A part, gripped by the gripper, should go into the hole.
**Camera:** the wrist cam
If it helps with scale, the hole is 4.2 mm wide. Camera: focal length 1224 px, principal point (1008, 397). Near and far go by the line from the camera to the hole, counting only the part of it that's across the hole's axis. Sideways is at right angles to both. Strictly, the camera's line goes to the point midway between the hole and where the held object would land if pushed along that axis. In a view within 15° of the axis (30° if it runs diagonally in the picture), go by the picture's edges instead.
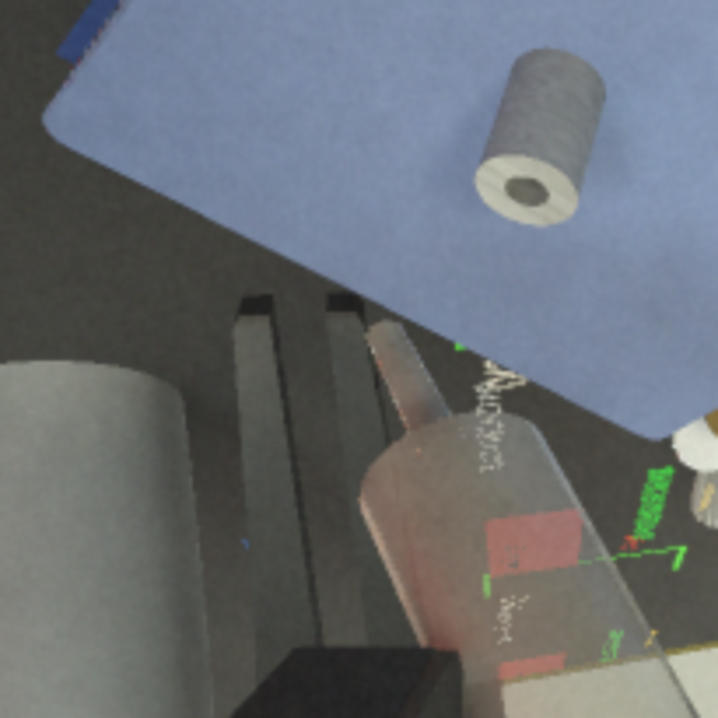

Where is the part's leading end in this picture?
(384, 333)
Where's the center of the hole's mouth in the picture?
(527, 191)
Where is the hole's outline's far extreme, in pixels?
(522, 204)
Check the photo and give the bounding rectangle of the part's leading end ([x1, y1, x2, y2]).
[366, 320, 402, 346]
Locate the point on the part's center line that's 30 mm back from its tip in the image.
(515, 594)
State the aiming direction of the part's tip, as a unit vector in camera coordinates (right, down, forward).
[-0.57, -0.67, 0.48]
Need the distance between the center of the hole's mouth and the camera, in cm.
13.0 cm
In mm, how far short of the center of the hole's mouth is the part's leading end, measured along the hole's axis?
20 mm
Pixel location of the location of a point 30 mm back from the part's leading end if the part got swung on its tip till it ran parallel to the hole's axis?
(267, 660)
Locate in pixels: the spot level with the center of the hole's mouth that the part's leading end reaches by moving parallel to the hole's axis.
(443, 171)
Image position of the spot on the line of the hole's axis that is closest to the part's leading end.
(478, 352)
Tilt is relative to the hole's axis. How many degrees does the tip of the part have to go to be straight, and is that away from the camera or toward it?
19°, toward the camera
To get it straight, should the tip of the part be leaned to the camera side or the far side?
Lean it 19° to the camera side.
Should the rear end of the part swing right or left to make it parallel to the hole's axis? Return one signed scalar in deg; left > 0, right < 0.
29
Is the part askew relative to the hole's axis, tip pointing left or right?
left
